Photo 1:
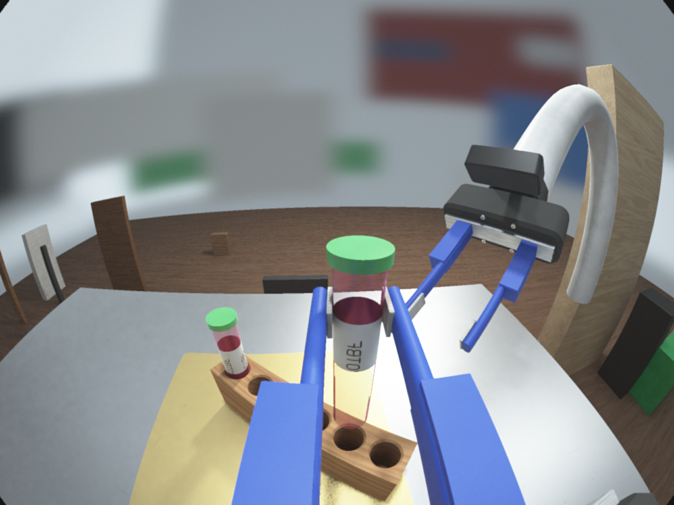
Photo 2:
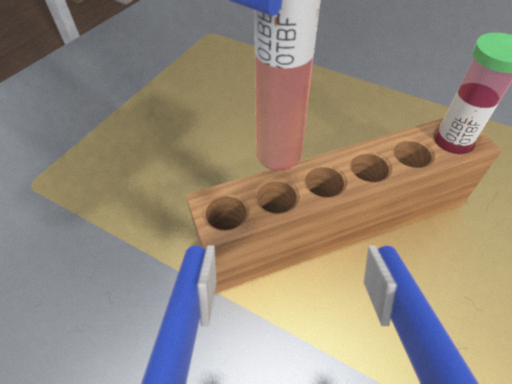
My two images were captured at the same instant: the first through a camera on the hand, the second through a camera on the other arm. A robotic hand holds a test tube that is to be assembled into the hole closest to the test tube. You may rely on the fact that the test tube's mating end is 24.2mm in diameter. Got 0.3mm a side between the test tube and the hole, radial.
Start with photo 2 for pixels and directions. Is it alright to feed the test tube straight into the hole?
Yes. It's lined up and straight, so slide it straight in.

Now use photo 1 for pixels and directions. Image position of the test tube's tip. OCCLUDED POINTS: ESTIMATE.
(350, 415)

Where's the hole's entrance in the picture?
(348, 437)

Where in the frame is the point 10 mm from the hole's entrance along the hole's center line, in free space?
(349, 431)

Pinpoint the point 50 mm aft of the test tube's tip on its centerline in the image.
(354, 370)

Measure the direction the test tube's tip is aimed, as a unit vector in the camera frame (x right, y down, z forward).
[0.00, 0.92, 0.38]

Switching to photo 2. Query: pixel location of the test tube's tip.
(278, 154)

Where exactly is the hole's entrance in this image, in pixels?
(276, 195)

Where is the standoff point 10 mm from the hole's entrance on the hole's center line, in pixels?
(277, 184)

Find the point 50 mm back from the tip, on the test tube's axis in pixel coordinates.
(282, 76)

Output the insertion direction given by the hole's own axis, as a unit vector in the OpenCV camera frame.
[0.01, 0.60, 0.80]

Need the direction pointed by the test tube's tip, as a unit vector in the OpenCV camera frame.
[0.00, 0.60, 0.80]

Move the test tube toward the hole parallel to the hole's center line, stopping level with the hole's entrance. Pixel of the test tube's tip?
(276, 195)

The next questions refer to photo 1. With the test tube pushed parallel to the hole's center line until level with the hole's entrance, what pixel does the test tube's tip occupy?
(348, 437)
